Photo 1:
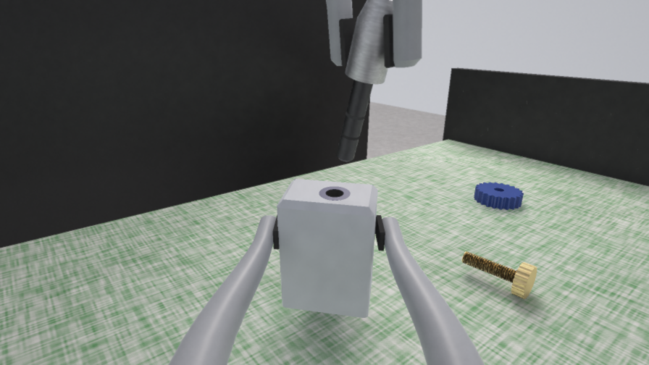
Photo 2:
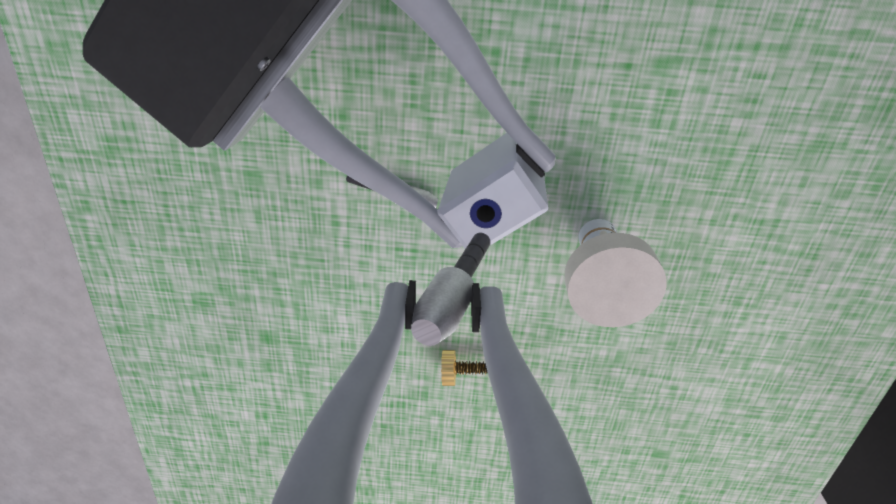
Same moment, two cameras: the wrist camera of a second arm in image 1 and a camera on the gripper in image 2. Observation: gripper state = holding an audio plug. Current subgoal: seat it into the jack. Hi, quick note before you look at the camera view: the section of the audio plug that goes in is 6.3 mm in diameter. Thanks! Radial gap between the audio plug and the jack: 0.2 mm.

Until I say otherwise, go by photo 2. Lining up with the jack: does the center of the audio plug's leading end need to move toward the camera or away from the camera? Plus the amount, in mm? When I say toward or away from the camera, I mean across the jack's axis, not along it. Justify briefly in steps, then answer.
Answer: Photo 2: tip at (482, 239), jack at (485, 213)
Photo 1: tip at (344, 158), jack at (334, 193)
Let g be the gap along the axis, d the offset away from photo 2's camera, and s the offset to the right in photo 2
s ≈ 0.1 mm
In photo 2 it looks 8.8 mm out along the axis: 0.39 g + 0.92 d = 8.8
In photo 1 it looks 12.4 mm out along the axis: 0.89 g + 0.29 d + 0.35 s = 12.4
Solving: g = 12.5 mm, d = 4.3 mm
So: toward, 4.3 mm
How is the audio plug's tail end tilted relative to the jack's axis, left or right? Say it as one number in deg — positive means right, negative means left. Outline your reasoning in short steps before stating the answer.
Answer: Tip at (482, 239)
50 mm back along its center line: (430, 325)
If it were straight, that would be at (471, 322)
The difference has a component of 40.2 px left
At about 3.83 px/mm, that's 40.2 / 3.83 = 10.5 mm
Its tail end leans asin(10.5 / 50) = 12° that way, so its tip points right
So: -12
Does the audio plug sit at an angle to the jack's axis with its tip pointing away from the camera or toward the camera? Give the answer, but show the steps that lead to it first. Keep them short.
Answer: Tip at (482, 239)
50 mm back along its center line: (430, 325)
If it were straight, that would be at (471, 322)
The difference has a component of 11.5 px away from the camera
At about 3.18 px/mm, that's 11.5 / 3.18 = 3.6 mm
Its tail end leans asin(3.6 / 50) = 4° that way, so its tip points toward the camera
So: toward
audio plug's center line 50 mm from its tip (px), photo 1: (381, 9)
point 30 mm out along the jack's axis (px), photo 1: (335, 112)
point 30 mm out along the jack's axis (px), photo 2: (480, 251)
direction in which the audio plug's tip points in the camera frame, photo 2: [0.33, -0.47, 0.82]
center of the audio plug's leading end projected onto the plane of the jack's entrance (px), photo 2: (484, 224)
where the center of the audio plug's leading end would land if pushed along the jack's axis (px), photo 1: (343, 189)
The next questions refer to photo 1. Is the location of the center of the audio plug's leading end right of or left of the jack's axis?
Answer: right
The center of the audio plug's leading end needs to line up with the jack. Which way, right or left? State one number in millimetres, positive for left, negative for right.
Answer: 3.3
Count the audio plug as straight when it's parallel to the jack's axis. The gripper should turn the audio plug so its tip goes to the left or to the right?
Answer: So the tip goes to the right.
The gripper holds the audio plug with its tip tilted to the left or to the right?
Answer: The tip is tilted to the left.
